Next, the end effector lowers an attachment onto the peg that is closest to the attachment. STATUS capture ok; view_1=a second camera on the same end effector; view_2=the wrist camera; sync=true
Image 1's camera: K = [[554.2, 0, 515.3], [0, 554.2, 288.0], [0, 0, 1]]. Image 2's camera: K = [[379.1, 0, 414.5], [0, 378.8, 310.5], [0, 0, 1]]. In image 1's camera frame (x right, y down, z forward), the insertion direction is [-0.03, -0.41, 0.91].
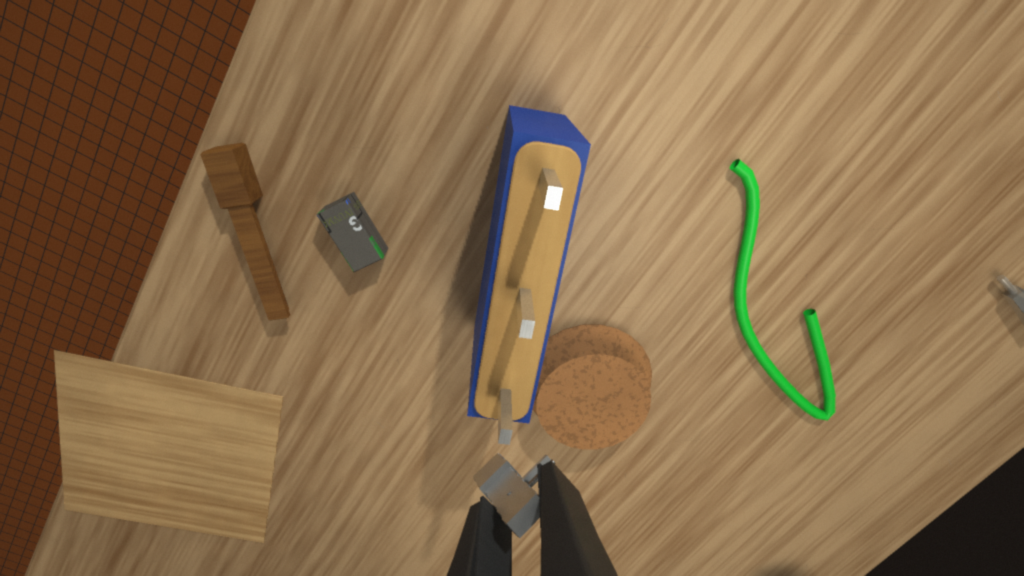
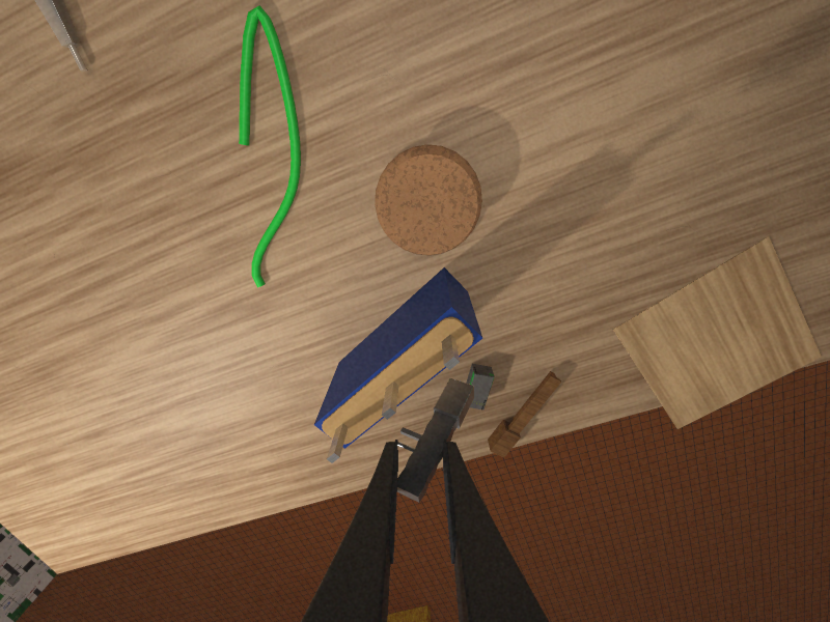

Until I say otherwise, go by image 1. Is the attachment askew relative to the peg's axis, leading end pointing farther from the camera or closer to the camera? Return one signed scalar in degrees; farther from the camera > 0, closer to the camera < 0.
32.3
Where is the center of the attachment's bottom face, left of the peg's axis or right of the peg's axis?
Left
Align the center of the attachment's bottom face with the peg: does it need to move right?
Yes
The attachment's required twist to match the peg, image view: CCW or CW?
CCW
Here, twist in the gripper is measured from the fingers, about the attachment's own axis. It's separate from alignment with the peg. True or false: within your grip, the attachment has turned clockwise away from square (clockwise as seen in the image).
False
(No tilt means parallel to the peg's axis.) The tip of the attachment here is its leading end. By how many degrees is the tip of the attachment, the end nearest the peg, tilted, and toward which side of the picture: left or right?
9.5° to the left
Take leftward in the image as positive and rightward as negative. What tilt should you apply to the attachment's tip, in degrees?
-9.5°
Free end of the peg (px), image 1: (505, 436)
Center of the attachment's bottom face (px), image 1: (494, 474)
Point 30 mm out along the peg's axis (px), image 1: (506, 499)
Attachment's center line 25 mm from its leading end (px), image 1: (507, 491)
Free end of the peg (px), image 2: (451, 363)
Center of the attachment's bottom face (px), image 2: (462, 387)
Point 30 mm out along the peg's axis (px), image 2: (456, 399)
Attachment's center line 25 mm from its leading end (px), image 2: (438, 432)
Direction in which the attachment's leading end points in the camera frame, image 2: [0.46, -0.62, 0.64]
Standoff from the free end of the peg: 18.4 mm
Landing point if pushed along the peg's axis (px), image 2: (458, 366)
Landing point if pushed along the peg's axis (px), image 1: (494, 438)
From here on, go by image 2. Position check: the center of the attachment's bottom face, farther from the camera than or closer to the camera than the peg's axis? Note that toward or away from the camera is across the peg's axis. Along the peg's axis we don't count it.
Farther
